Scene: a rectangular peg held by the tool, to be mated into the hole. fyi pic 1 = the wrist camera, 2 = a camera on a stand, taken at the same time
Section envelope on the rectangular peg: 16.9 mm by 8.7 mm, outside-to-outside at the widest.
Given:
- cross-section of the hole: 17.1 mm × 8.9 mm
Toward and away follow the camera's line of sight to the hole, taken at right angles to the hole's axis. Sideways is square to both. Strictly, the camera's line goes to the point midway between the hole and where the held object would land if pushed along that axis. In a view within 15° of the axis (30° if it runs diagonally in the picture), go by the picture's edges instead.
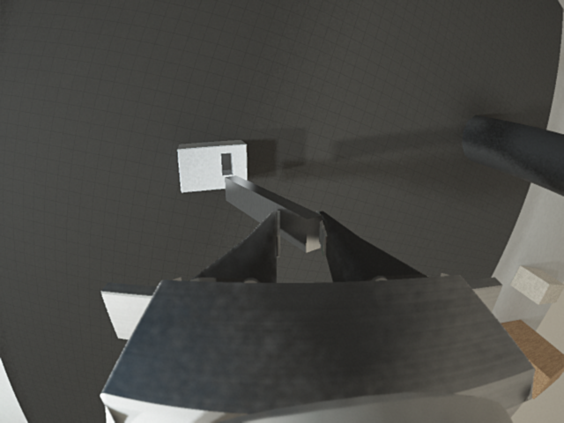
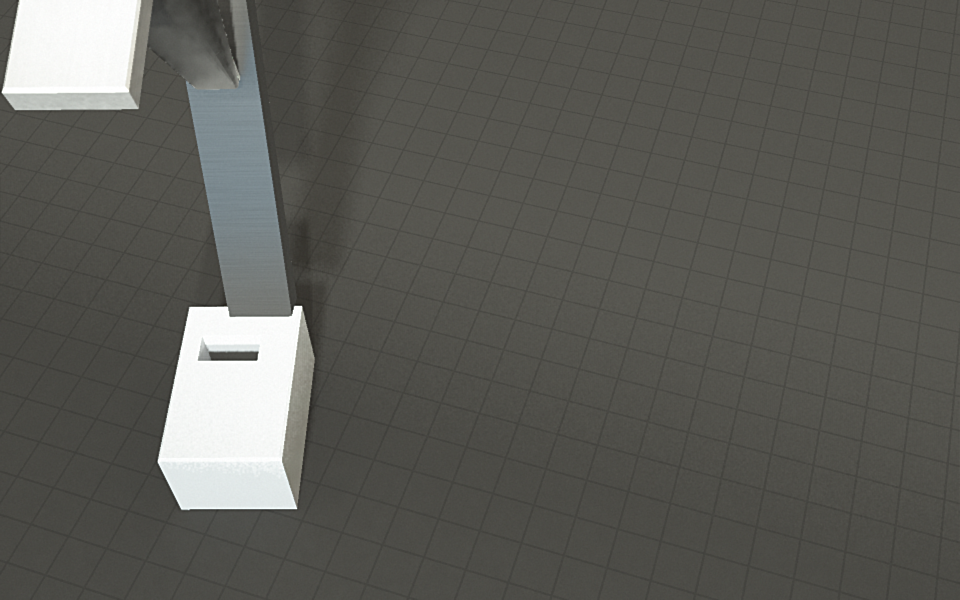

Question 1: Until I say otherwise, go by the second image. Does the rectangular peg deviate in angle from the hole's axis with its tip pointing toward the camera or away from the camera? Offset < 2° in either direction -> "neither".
Toward
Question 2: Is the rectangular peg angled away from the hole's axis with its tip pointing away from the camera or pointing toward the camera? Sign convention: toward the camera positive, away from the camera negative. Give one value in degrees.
16
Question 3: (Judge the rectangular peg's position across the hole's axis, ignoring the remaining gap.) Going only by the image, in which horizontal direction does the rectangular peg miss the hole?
Rightward
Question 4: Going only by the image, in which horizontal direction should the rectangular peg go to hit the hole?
Leftward
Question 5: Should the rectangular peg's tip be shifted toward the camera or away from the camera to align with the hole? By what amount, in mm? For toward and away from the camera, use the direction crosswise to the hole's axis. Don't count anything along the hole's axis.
Away, 5.0 mm
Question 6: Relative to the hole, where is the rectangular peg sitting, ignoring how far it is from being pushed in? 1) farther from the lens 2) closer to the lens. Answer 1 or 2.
2
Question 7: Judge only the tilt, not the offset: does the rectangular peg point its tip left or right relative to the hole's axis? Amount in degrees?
Left, 6°
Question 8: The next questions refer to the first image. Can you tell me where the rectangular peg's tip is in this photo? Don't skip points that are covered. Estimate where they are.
[230, 187]
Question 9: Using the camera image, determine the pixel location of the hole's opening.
[227, 164]
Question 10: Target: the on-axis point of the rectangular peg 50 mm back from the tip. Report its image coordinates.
[267, 208]
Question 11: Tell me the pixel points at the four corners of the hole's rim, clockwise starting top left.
[220, 153], [232, 152], [233, 174], [221, 175]
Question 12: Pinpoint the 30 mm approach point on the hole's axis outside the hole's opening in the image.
[232, 173]
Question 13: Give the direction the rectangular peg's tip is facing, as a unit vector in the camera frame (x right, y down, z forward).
[-0.55, -0.30, 0.78]
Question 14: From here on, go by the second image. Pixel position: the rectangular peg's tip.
[263, 307]
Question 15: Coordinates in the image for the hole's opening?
[229, 347]
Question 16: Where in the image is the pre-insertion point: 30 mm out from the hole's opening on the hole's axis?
[207, 282]
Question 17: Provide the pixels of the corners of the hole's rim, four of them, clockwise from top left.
[202, 335], [261, 335], [257, 360], [197, 361]
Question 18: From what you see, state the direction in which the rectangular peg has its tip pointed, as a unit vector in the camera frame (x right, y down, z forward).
[0.02, 0.82, 0.57]
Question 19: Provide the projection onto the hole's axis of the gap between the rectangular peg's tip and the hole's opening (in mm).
19.2 mm
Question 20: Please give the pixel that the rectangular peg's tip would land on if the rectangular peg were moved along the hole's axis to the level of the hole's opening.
[275, 348]
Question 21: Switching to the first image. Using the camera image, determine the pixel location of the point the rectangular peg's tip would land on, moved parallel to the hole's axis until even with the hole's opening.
[227, 180]
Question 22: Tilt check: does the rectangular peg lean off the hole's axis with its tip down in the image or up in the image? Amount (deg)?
0°
